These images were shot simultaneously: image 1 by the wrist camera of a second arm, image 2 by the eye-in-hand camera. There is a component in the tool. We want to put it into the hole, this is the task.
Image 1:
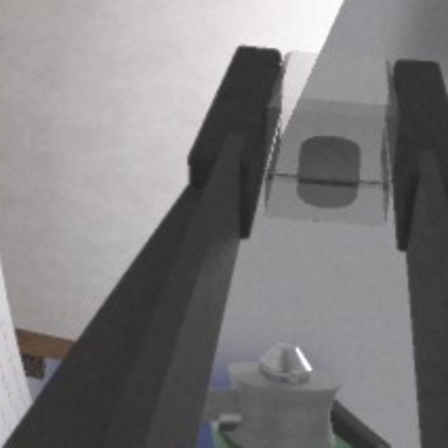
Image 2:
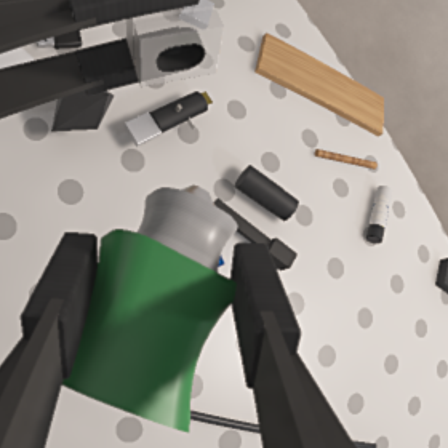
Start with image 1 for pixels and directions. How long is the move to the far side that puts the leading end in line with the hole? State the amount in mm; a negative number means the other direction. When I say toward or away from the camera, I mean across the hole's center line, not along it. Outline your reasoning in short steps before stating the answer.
Image 1: leading end at (286, 345), hole at (327, 186)
Image 2: leading end at (199, 190), hole at (180, 58)
Let g be the gap along the axis, d the offset away from image 1's camera, and s the offset to the right in image 1
s ≈ -6.6 mm
In image 1 it looks 38.1 mm out along the axis: 0.84 g - 0.54 d - 0.02 s = 38.1
In image 2 it looks -7.5 mm across the axis (right is positive): 0.95 d + 0.31 s = -7.5
Solving: g = 41.5 mm, d = -5.7 mm
So: 5.7

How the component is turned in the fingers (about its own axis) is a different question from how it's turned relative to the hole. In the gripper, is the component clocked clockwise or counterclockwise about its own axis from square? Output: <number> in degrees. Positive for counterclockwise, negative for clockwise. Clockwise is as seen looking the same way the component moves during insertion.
-23

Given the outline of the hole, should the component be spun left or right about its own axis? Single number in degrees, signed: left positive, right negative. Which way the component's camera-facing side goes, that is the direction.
23

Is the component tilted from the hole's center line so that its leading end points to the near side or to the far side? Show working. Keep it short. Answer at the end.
Leading end at (286, 345)
20 mm back along its center line: (278, 425)
If it were straight, that would be at (285, 397)
The difference has a component of 37.6 px to the near side
At about 3.18 px/mm, that's 37.6 / 3.18 = 11.8 mm
Its back end leans asin(11.8 / 20) = 36° that way, so its leading end points to the far side
So: Far side

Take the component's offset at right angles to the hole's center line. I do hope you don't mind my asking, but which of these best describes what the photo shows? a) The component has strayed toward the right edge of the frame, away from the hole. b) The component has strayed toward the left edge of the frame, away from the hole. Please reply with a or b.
b

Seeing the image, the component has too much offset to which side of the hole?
The left

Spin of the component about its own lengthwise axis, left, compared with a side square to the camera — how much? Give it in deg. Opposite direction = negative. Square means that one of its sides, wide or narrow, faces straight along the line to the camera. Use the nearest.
-21
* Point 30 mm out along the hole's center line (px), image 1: (319, 296)
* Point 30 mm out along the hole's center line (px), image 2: (210, 138)
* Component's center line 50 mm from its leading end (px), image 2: (127, 368)
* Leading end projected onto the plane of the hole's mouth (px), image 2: (161, 75)
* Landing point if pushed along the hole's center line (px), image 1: (291, 199)
